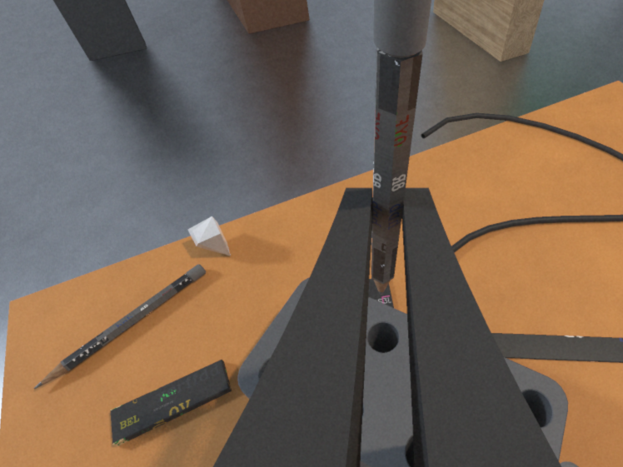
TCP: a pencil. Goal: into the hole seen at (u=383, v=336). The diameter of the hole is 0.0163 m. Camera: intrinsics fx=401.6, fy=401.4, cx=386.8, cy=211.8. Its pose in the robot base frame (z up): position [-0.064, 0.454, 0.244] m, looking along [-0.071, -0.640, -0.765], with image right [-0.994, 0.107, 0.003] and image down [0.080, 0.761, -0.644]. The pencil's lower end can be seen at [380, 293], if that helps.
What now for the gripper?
Tilt the pencil's tail end 2.2° left and 4.7° away from the camera, pivoting on its bottom. Shift the pencil 1.4 cm away from the camera. Then guide it straight in.
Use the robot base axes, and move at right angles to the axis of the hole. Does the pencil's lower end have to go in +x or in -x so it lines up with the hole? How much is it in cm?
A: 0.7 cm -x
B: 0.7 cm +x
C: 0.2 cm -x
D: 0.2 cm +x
C
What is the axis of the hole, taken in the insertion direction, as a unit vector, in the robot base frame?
[0.00, 0.00, -1.00]
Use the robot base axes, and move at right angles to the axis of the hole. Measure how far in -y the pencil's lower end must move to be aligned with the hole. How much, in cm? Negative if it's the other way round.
1.4
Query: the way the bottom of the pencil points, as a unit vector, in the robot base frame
[0.03, -0.08, -1.00]
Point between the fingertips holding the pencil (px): [387, 201]
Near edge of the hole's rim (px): [383, 352]
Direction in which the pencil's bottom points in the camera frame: [-0.04, 0.58, 0.81]
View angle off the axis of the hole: 22.8°
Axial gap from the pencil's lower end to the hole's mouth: 7.2 cm
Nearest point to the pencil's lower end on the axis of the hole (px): [382, 260]
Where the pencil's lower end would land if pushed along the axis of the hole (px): [382, 364]
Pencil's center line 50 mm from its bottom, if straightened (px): [379, 201]
